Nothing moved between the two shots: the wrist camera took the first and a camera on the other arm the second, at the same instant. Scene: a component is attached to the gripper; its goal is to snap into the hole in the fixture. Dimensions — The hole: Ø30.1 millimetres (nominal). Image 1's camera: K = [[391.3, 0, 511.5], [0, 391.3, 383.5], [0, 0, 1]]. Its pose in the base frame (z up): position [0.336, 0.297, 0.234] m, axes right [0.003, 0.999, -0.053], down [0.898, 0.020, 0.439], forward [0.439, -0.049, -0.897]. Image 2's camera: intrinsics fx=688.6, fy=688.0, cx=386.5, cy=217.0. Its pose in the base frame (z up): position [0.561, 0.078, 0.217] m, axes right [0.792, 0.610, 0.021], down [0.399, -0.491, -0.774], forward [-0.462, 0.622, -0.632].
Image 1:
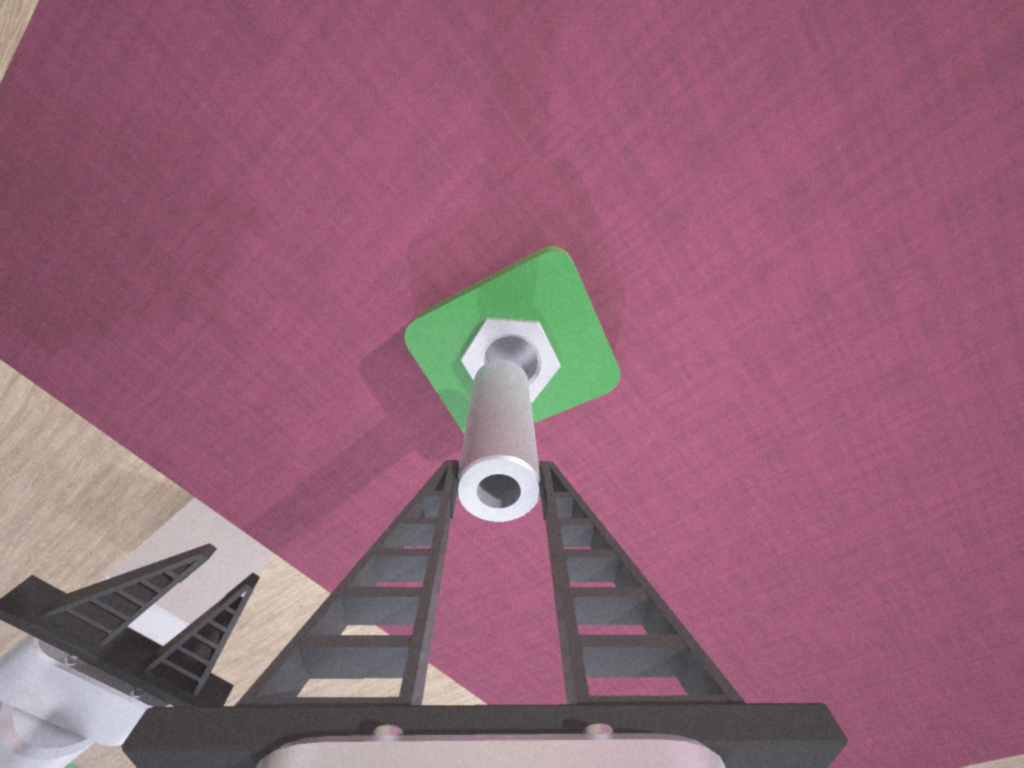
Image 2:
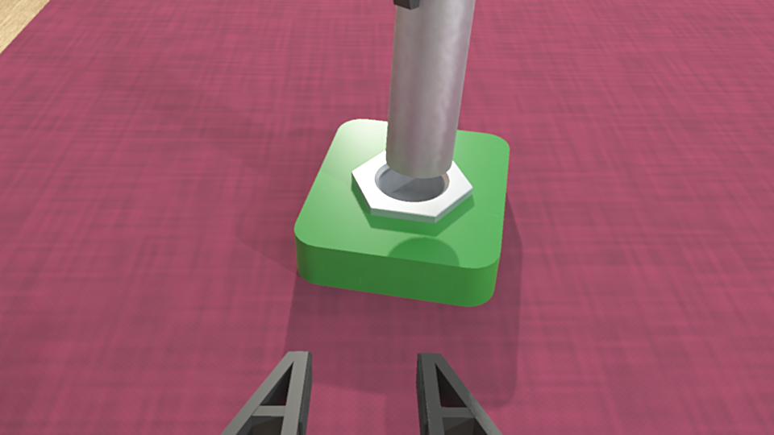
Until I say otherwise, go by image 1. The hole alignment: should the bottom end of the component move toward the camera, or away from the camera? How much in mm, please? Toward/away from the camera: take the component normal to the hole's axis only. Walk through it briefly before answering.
Image 1: tip at (500, 384), hole at (510, 363)
Image 2: tip at (418, 160), hole at (411, 179)
Let g be the gap along the axis, d the offset away from image 1's camera, and s the offset to the right in image 1
s ≈ -3.2 mm
In image 1 it looks 11.8 mm out along the axis: 0.4 g + 0.92 d + 0.02 s = 11.8
In image 2 it looks 8.3 mm out along the axis: 0.81 g - 0.4 d + 0.43 s = 8.3
Solving: g = 15.1 mm, d = 6.3 mm
Answer: toward, 6.3 mm
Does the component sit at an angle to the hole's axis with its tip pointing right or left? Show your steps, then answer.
Tip at (500, 384)
50 mm back along its center line: (499, 439)
If it were straight, that would be at (491, 439)
The difference has a component of 8.5 px right
At about 2.46 px/mm, that's 8.5 / 2.46 = 3.5 mm
Its rear end leans asin(3.5 / 50) = 4° that way, so its tip points left
Answer: left
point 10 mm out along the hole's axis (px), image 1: (509, 370)
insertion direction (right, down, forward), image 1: [0.05, -0.44, 0.90]
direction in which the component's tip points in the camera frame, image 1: [-0.02, -0.44, 0.90]
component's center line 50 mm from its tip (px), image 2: (430, 48)
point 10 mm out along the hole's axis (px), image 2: (412, 160)
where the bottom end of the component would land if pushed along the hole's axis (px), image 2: (416, 188)
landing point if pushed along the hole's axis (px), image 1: (502, 372)
